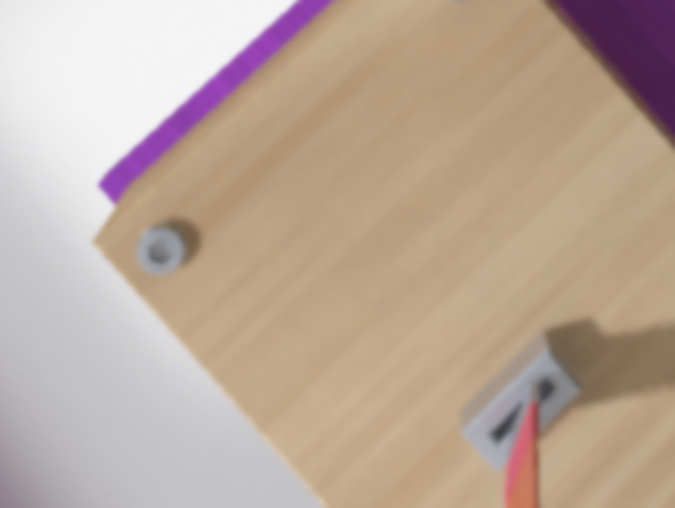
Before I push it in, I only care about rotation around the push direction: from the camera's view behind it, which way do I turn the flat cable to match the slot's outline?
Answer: Clockwise

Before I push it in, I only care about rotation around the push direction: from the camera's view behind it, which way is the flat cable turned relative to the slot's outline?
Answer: Counterclockwise

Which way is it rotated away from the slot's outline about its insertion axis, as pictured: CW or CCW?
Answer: CCW

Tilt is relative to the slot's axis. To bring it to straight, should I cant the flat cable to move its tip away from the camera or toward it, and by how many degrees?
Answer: Tip away from the camera, 3°

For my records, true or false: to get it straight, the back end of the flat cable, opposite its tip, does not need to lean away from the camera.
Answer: True

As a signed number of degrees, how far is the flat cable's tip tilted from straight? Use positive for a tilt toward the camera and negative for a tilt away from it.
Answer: +3°

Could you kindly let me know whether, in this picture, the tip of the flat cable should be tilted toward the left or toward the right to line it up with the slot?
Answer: The tip should be tilted toward the left.
